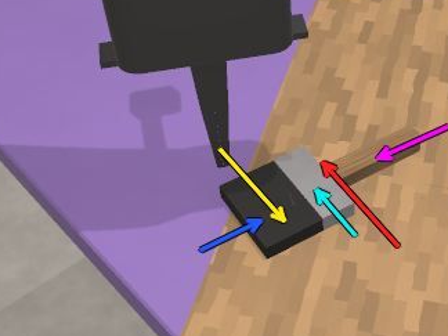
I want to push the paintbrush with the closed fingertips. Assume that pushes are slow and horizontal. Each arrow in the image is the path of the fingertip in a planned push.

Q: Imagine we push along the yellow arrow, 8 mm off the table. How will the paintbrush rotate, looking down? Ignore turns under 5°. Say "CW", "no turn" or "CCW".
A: CCW
